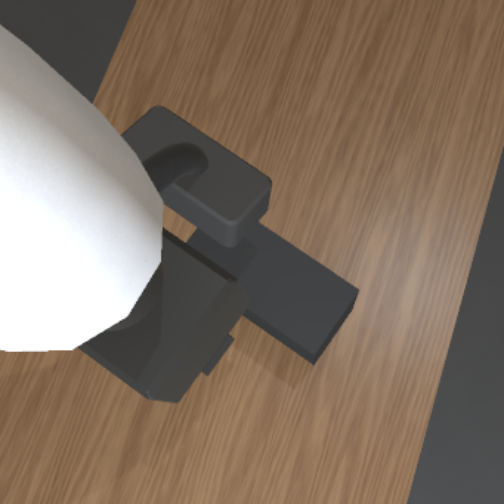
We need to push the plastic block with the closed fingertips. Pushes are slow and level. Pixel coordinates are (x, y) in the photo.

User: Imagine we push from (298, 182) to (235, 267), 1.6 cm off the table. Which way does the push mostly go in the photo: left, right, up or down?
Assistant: down

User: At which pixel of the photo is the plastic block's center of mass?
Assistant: (270, 285)

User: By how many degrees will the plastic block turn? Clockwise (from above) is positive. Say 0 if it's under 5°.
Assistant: -26
